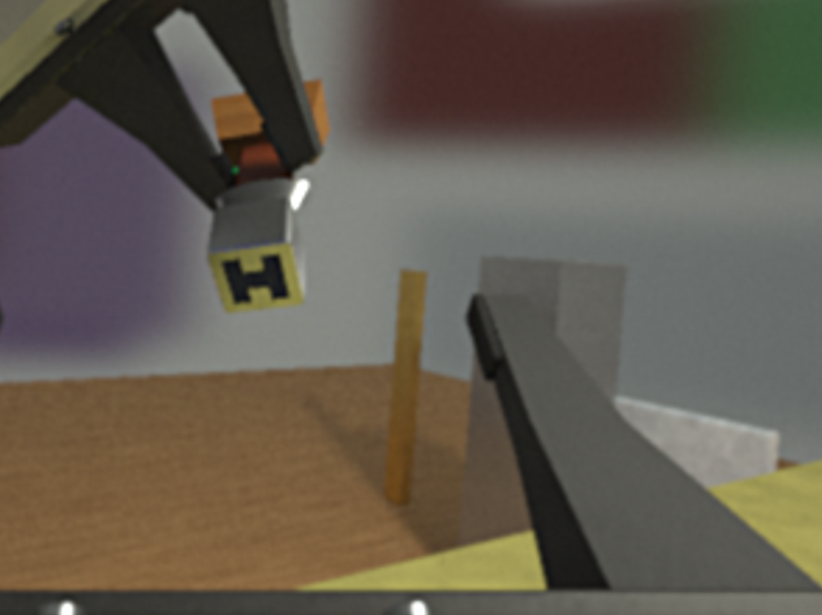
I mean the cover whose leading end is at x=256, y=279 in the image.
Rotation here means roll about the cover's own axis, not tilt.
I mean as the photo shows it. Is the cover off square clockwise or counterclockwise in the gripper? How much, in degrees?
27° clockwise
